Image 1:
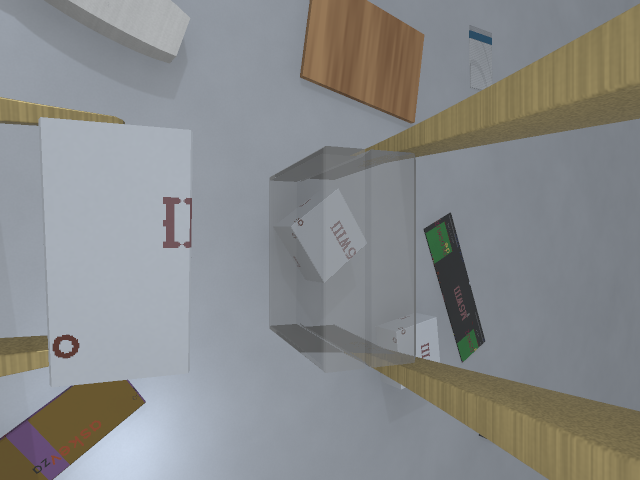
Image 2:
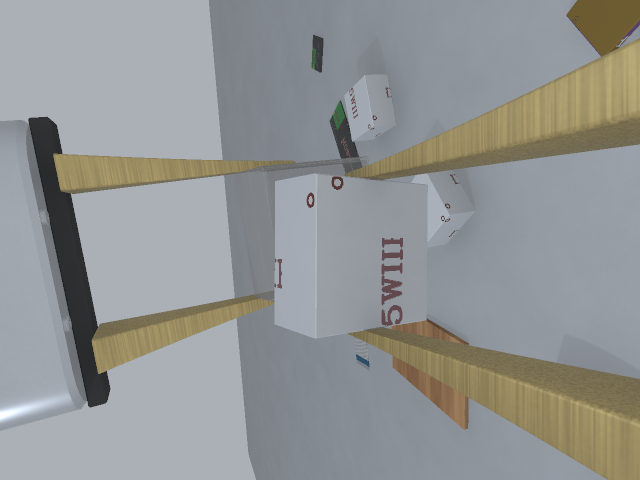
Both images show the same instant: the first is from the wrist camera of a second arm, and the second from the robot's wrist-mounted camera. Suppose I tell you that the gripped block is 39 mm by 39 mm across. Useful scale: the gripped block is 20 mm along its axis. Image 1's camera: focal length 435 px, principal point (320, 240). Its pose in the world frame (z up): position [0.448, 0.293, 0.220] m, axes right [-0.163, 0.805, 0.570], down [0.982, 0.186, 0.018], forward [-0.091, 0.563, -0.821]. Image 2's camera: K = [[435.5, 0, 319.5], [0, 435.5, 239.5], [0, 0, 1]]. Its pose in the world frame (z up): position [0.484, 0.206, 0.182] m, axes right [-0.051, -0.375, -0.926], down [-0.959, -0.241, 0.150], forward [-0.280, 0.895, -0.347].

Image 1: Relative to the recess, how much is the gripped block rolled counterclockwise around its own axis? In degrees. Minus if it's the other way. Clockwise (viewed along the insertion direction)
-10
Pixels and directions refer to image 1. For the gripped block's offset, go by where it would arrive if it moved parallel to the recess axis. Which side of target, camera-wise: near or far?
Near.
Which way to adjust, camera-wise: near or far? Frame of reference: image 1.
Far.
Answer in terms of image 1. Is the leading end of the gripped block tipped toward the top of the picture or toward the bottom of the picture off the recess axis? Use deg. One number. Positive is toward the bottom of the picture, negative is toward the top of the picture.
0
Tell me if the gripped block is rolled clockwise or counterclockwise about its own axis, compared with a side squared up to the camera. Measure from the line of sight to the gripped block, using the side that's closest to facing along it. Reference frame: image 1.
clockwise
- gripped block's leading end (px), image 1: (184, 236)
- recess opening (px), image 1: (291, 255)
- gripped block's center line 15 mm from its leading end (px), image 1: (100, 236)
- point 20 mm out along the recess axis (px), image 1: (214, 256)
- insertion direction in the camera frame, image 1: [0.94, 0.00, 0.35]
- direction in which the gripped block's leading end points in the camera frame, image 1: [0.94, 0.00, 0.35]
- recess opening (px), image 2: (329, 225)
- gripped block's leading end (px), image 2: (331, 251)
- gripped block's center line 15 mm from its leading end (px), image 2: (364, 253)
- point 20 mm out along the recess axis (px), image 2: (363, 224)
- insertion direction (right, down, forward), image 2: [-0.58, -0.02, 0.82]
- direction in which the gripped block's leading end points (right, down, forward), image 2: [-0.58, -0.02, 0.82]
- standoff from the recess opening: 28.5 mm
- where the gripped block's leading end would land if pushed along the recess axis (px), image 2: (283, 248)
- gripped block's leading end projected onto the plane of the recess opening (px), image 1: (318, 237)
